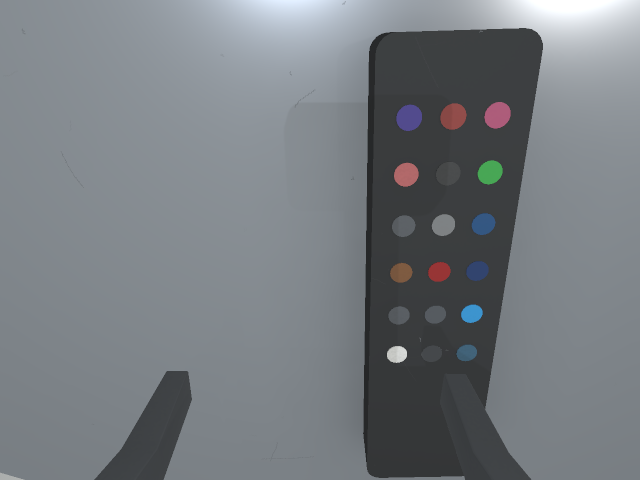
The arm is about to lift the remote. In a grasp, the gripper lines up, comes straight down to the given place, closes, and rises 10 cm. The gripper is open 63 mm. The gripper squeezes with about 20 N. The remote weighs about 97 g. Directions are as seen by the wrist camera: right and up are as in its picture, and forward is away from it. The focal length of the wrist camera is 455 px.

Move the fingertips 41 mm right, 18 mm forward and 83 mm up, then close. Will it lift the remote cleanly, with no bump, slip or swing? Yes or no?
Yes
